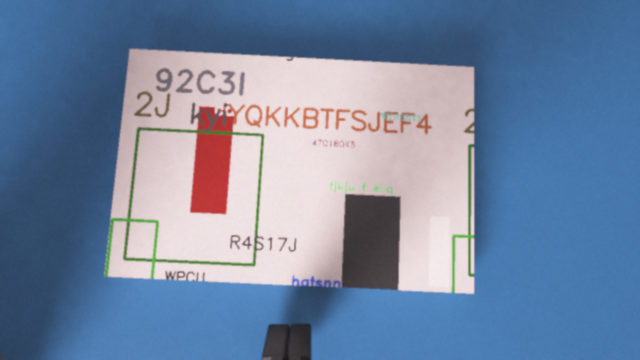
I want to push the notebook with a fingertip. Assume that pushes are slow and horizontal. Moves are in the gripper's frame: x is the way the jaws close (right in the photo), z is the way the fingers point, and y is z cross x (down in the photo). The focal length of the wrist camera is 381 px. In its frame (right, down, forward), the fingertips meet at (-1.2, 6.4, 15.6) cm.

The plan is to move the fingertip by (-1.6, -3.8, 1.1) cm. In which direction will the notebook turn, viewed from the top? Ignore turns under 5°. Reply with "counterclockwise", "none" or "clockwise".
clockwise

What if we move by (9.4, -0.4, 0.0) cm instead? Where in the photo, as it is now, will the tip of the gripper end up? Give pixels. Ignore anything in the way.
(517, 325)
